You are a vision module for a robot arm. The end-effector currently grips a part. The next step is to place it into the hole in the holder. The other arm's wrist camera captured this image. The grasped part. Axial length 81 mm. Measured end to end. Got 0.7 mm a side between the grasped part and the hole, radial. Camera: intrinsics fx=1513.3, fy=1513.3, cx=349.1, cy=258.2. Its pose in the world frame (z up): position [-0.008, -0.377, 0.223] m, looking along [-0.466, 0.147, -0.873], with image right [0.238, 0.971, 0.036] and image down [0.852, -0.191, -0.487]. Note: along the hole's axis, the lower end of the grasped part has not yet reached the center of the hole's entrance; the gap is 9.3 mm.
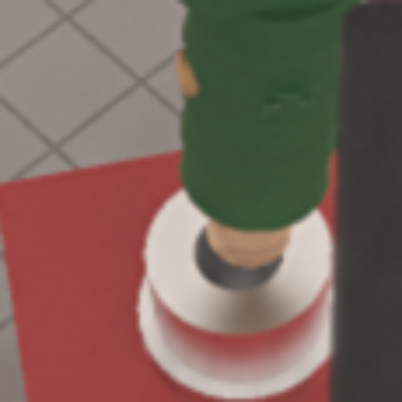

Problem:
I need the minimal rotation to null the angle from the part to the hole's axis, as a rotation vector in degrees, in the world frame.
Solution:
[4, 1, 0]
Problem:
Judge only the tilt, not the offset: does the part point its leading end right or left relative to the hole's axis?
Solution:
Left
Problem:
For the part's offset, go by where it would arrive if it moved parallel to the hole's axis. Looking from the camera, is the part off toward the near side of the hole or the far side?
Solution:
Near side
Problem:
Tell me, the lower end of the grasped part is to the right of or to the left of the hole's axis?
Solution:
Right
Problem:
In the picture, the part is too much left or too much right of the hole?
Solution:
Too much right
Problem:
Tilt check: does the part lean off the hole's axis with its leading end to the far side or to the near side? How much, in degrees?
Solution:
Near side, 1.5°
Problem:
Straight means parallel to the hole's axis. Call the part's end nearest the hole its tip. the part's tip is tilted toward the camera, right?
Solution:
yes
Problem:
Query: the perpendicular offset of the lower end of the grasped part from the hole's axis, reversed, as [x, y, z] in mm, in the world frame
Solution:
[-3.0, -0.8, 0.0]
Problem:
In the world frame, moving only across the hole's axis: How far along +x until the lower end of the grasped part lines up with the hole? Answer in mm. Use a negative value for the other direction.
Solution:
-3.0
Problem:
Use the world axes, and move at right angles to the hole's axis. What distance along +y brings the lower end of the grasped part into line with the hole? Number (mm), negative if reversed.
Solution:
-0.8
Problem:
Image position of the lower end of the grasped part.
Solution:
[248, 232]
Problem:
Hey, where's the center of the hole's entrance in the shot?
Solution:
[238, 251]
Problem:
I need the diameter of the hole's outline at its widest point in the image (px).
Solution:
91 px
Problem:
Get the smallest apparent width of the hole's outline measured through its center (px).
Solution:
78 px
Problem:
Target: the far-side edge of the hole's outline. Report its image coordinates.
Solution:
[236, 212]
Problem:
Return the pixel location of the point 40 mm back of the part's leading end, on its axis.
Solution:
[271, 6]
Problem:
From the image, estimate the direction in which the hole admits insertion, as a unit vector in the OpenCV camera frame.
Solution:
[-0.04, 0.49, 0.87]
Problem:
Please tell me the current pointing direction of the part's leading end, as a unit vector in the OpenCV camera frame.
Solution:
[-0.11, 0.51, 0.85]
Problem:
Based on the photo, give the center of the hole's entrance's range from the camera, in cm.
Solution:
18.5 cm
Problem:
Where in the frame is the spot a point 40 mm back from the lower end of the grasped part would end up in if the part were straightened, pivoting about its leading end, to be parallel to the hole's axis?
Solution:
[239, 15]
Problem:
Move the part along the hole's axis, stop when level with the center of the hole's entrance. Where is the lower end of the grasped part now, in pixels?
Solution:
[250, 271]
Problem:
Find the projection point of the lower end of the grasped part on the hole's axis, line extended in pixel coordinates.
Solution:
[236, 212]
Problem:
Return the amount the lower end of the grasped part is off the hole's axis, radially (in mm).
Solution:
3.1 mm
